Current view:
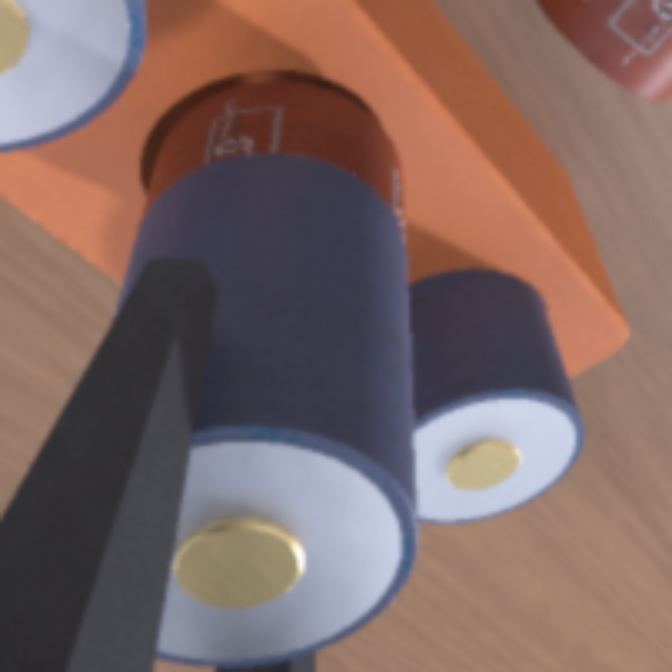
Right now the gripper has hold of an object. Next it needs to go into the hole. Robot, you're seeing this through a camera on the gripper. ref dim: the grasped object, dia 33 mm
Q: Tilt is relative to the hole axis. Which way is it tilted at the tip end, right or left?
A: right

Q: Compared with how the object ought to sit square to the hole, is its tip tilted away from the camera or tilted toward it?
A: Away from the camera

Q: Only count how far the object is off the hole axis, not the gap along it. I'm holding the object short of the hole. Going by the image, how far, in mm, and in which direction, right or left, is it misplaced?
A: 1.6 mm, right
